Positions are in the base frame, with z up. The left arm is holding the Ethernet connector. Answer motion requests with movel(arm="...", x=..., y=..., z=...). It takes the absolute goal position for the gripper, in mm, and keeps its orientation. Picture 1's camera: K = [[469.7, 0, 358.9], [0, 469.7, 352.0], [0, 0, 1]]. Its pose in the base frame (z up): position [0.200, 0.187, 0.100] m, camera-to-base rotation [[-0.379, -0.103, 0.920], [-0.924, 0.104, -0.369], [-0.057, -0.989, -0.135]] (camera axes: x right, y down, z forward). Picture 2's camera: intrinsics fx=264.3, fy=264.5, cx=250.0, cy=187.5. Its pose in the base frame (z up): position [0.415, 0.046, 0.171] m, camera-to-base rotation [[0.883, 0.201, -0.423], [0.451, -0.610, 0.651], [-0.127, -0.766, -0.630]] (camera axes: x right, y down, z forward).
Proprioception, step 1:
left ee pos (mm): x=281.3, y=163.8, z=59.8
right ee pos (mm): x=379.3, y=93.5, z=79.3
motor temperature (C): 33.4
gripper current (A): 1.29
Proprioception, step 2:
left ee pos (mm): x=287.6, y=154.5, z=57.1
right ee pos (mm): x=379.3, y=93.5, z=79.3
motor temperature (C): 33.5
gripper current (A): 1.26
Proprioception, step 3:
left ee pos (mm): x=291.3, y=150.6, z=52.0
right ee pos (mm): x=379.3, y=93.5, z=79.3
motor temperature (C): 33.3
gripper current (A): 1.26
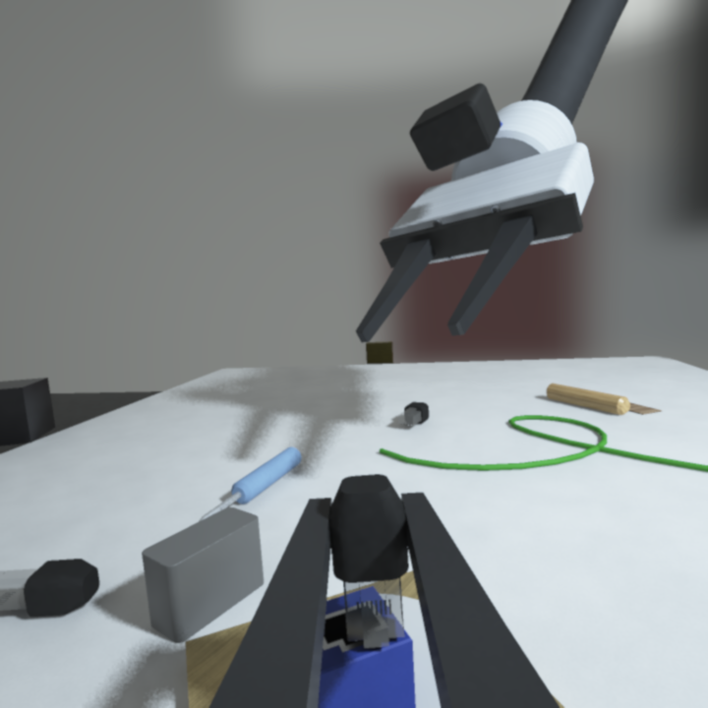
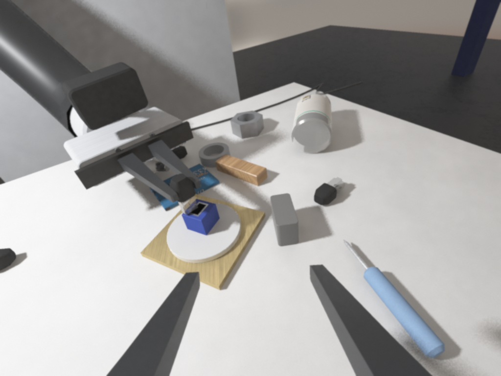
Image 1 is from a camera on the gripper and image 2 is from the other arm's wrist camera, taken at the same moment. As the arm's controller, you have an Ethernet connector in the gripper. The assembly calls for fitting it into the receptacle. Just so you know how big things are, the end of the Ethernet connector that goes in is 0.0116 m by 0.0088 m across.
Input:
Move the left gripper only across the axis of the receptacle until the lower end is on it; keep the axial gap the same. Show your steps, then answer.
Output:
Now at x=291.3, y=150.6, z=52.0
Move by x=5.4, y=4.0, z=0.0
x: 291.3 + 5.4 = 296.7
y: 150.6 + 4.0 = 154.6
z: 52.0 + 0.0 = 52.0
=> movel(arm="left", x=296.7, y=154.6, z=52.0)
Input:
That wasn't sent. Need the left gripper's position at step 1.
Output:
x=281.3, y=163.8, z=59.8
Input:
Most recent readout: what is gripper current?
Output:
1.26 A
